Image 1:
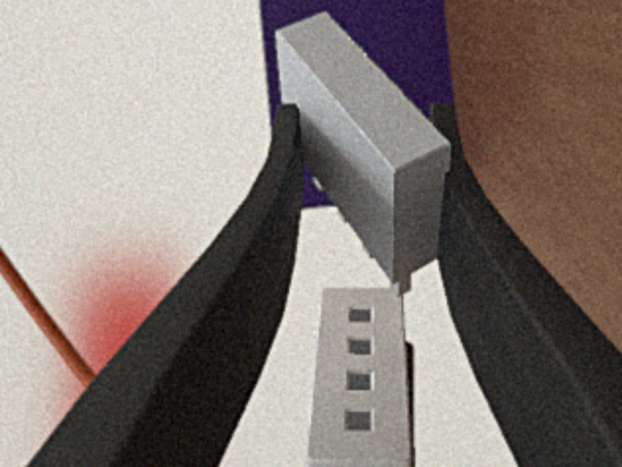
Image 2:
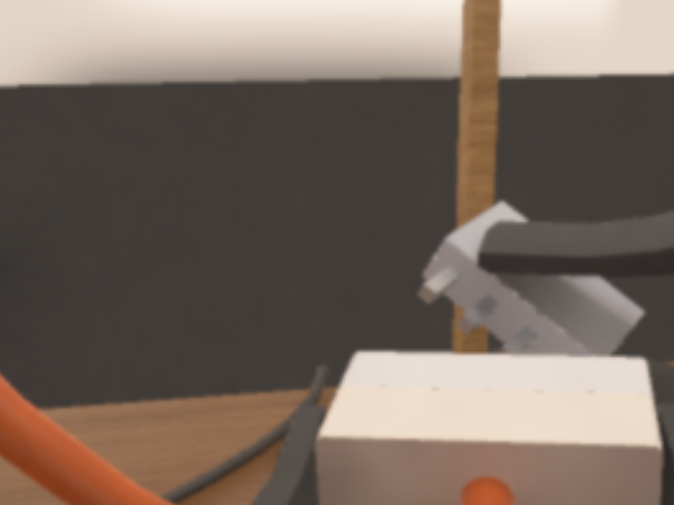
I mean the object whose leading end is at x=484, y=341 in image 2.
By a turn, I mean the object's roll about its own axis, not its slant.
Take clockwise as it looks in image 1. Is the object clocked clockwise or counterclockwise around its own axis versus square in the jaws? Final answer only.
Counterclockwise
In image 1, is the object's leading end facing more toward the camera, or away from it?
Away
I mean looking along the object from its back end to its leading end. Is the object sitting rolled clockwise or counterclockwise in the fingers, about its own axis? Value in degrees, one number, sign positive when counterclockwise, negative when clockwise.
32
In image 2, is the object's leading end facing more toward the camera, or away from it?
Toward
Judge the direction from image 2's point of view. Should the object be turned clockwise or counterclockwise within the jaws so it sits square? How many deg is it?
Counterclockwise, 32 degrees
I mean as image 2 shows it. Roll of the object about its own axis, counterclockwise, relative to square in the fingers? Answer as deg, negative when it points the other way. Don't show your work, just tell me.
-32
